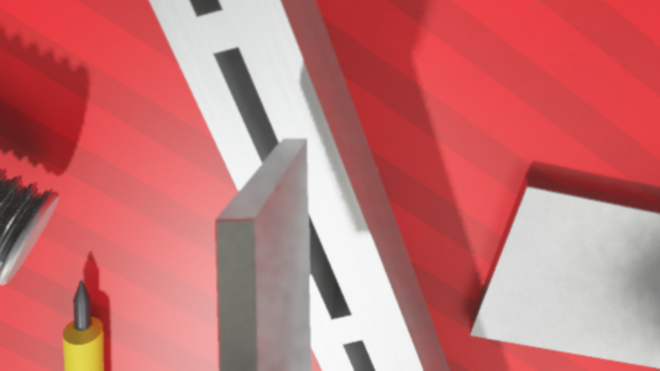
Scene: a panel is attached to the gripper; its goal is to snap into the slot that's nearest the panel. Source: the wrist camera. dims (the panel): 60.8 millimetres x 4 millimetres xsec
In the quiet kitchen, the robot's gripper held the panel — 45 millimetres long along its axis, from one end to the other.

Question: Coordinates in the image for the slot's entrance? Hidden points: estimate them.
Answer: (289, 196)
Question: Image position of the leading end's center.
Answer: (299, 319)
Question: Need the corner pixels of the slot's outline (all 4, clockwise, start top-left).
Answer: (212, 53), (238, 46), (352, 315), (331, 320)
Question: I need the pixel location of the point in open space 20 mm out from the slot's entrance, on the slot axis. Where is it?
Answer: (270, 276)
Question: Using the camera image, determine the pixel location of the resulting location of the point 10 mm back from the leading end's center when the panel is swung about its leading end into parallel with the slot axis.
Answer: (290, 370)
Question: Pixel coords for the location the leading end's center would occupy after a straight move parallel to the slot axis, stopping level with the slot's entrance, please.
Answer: (311, 248)
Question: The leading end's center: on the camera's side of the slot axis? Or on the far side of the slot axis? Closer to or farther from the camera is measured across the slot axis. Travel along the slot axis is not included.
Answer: far side
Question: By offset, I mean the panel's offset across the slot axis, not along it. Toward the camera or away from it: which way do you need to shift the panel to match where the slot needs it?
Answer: Toward
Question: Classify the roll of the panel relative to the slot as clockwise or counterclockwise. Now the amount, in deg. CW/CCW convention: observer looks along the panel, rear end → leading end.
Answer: 15° clockwise
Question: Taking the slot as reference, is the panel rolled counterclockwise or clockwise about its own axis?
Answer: clockwise
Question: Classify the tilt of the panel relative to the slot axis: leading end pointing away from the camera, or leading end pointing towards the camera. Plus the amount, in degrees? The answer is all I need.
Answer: 22° away
